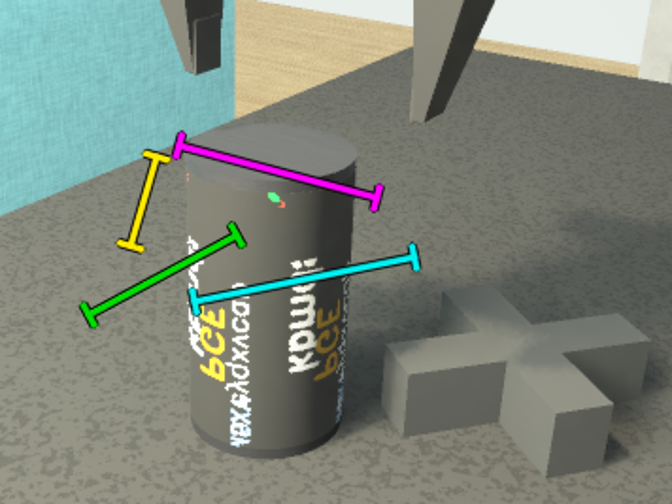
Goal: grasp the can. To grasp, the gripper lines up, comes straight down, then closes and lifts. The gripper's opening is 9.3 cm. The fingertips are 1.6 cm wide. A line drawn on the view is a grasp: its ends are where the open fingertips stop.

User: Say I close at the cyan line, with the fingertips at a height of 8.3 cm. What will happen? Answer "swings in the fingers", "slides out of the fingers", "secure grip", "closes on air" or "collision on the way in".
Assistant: slides out of the fingers
